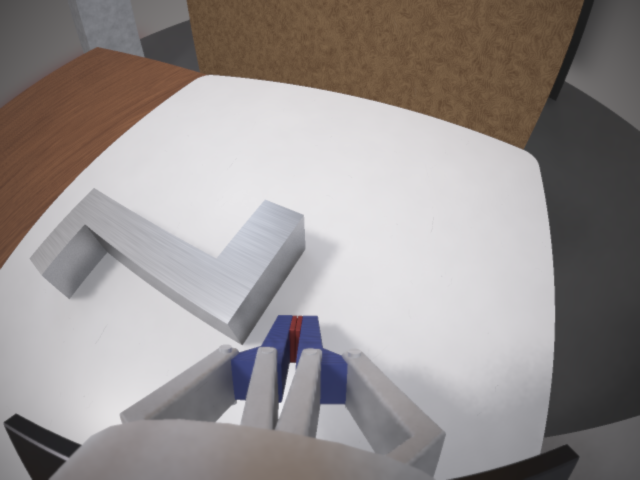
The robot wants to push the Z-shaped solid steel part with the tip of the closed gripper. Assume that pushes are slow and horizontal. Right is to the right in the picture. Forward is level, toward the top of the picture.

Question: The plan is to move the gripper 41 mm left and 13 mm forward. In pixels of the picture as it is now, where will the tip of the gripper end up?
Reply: (222, 305)

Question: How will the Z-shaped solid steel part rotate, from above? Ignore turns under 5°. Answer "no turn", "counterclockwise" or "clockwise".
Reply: no turn
